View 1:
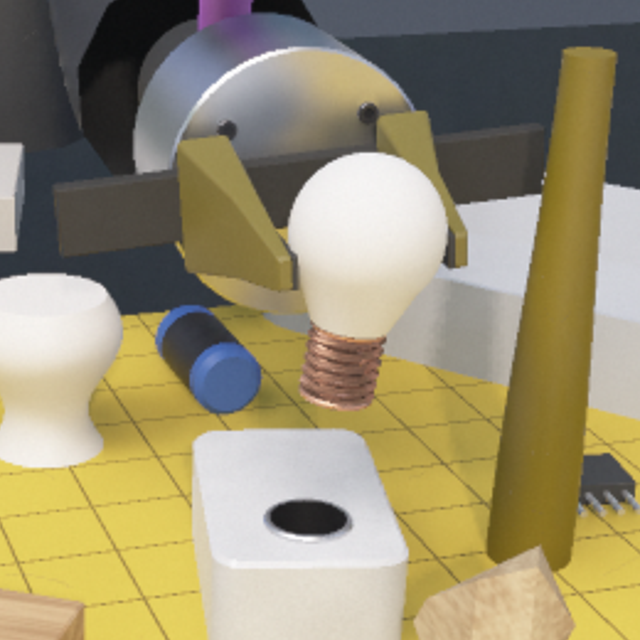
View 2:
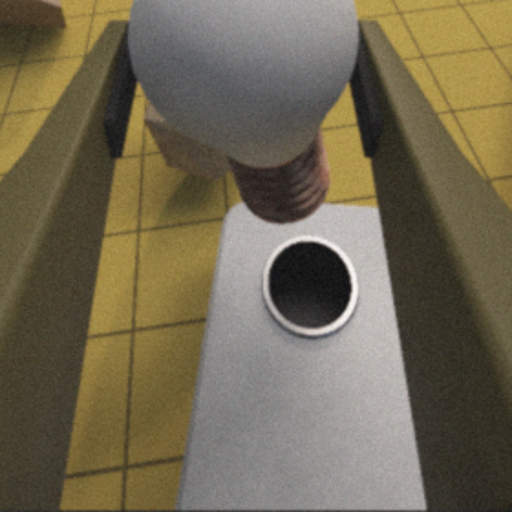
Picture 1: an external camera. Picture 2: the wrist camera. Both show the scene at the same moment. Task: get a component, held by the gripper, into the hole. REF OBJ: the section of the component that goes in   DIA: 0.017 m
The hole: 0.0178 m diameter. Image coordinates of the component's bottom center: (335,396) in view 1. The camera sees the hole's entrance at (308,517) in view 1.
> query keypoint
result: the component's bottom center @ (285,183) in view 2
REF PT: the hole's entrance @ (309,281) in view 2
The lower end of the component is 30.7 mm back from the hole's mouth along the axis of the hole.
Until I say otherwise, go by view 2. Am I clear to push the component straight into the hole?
No. Tilt the component's top 7.1° right, pivoting on its bottom. Shift the component 3.8 mm right and 2.9 mm closer to the camera. Then guide it straight in.
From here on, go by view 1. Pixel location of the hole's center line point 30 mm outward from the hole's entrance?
(314,395)
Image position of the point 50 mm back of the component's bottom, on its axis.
(379,172)
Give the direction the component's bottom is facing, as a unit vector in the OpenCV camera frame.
[-0.13, 0.88, 0.45]
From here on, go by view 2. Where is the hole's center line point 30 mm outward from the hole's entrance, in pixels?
(307,199)
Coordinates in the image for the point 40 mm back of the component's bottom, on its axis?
(238,15)
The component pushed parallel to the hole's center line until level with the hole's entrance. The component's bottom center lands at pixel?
(290,267)
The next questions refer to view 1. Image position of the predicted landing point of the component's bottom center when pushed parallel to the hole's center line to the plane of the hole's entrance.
(327,522)
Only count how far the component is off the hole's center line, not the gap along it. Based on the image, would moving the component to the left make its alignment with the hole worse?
No
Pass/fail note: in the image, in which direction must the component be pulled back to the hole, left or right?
Left
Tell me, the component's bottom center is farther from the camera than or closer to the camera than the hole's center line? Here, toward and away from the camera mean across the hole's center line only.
Closer
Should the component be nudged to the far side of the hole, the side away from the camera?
Yes
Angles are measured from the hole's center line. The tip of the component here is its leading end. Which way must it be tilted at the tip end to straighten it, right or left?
right
